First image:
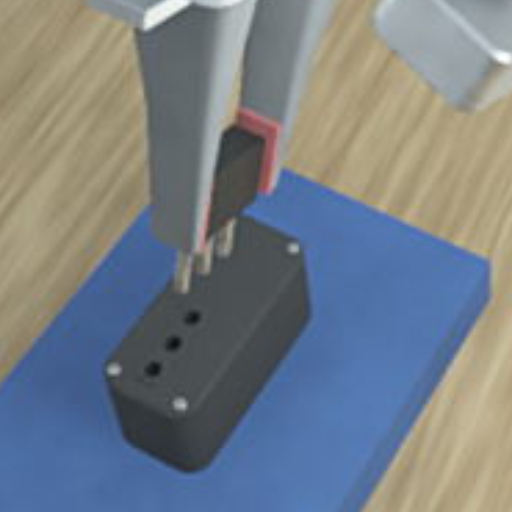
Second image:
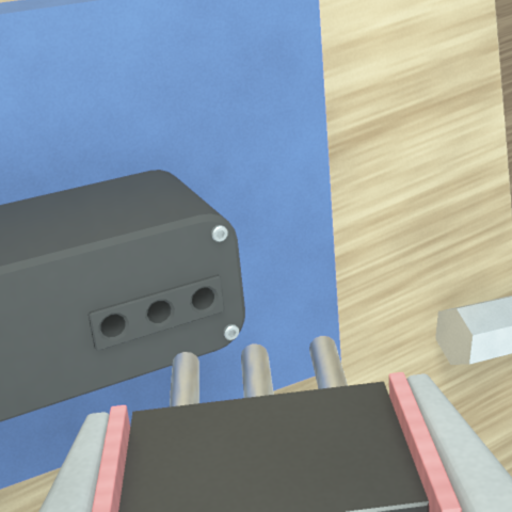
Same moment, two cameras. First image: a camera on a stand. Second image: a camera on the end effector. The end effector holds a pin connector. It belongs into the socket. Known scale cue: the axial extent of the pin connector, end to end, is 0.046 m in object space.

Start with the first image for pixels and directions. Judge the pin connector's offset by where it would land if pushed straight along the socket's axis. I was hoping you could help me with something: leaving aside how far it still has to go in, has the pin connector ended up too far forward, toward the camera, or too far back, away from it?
forward

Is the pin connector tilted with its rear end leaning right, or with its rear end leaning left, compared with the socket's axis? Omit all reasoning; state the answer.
Right

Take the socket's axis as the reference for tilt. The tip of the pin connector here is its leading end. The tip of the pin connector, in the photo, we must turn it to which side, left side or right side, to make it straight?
right

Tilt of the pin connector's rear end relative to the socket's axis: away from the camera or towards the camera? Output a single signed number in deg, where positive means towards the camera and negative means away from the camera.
-14

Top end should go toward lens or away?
toward

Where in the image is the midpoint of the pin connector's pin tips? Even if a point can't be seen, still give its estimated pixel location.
(201, 269)

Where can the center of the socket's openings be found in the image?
(171, 342)

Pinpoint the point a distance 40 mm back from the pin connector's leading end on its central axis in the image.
(215, 171)

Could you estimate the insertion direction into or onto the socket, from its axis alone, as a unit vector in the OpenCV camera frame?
[0.00, 0.72, 0.69]

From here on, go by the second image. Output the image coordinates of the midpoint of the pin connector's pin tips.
(254, 355)

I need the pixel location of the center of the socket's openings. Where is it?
(160, 313)

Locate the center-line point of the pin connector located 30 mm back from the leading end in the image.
(267, 472)

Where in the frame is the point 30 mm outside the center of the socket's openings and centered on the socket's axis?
(202, 371)

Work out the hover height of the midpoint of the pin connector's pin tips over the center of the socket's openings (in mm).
62 mm

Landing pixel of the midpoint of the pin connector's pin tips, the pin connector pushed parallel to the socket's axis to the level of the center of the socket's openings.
(147, 233)

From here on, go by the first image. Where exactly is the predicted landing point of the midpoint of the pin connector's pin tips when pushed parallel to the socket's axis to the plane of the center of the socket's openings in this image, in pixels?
(222, 367)

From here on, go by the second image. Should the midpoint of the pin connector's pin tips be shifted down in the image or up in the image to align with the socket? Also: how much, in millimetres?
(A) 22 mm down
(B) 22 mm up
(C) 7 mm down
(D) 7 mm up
A
